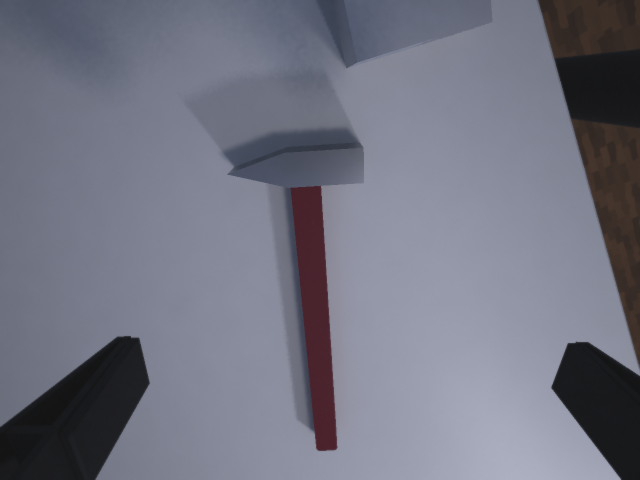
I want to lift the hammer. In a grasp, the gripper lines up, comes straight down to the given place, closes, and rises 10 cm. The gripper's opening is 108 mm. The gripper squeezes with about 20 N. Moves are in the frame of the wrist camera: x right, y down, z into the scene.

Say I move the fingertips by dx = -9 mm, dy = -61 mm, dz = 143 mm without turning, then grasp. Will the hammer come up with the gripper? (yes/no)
yes

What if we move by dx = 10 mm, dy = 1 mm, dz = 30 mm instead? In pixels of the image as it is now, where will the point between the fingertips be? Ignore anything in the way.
(374, 336)

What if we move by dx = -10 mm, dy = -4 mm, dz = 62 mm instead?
(317, 304)
